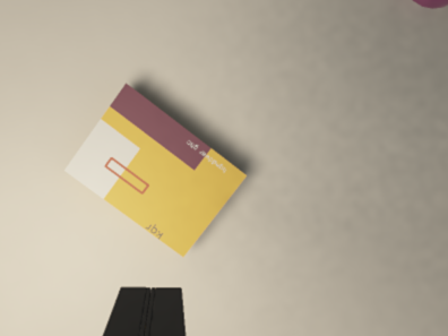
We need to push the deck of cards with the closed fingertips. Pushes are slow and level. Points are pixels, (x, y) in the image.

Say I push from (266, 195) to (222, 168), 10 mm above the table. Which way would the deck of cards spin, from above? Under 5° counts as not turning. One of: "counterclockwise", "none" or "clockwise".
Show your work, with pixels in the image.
In the image, it goes mostly left.
The center of mass is at (156, 172).
The push's line passes above the center of mass.
Pushing left, above the center of mass, turns it counterclockwise.
Answer: counterclockwise
